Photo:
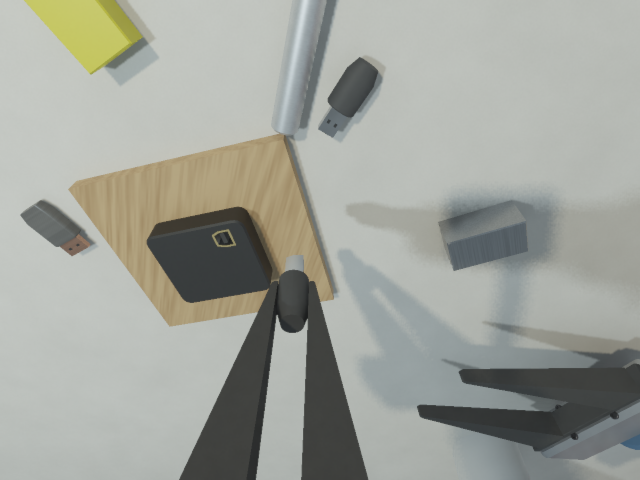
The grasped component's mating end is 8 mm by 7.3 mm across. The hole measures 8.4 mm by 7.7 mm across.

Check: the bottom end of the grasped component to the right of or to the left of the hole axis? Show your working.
Tip at (295, 262), hole at (223, 239)
Gap along the axis ≈ 32.2 mm
Pushed straight in, it lands at (298, 218)
Its miss has a component of 69.3 px right
Scale that way ≈ 2.04 px/mm
Offset = 69.3 / 2.04 = 34.0 mm
Answer: right
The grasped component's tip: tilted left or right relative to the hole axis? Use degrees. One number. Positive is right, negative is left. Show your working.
Tip at (295, 262)
30 mm back along its center line: (292, 316)
If it were straight, that would be at (291, 317)
The difference has a component of 1.1 px right
At about 2.75 px/mm, that's 1.1 / 2.75 = 0.4 mm
Its tail end leans asin(0.4 / 30) = 1° that way, so its tip points left
Answer: -1
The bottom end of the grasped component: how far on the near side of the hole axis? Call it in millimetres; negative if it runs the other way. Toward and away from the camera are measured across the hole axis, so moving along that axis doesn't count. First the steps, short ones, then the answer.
Tip at (295, 262), hole at (223, 239)
Gap along the axis ≈ 32.2 mm
Pushed straight in, it lands at (298, 218)
Its miss has a component of 35.2 px to the near side
Scale that way ≈ 1.6 px/mm
Offset = 35.2 / 1.6 = 22.0 mm
Answer: 22.0
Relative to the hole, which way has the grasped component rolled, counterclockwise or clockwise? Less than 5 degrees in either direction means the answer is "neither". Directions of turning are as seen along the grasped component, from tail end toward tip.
clockwise
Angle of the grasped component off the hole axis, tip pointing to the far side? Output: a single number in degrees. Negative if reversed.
1
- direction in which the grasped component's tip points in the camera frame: [-0.02, -0.61, 0.80]
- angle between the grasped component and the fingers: 5 degrees
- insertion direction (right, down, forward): [0.00, -0.62, 0.79]
